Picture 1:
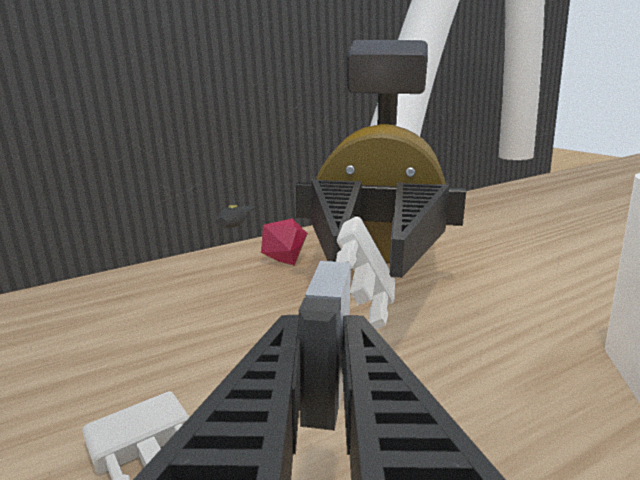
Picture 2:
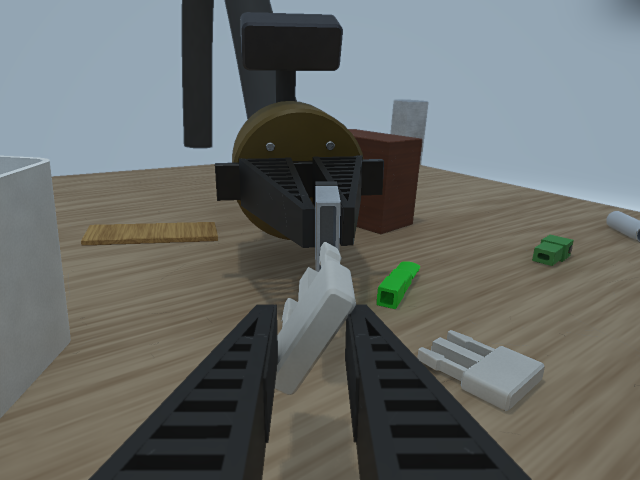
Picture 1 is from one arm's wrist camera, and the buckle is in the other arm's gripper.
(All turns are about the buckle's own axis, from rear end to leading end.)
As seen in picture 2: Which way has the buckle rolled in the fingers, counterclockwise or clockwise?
Clockwise

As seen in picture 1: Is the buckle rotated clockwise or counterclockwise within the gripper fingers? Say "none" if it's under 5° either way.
Counterclockwise
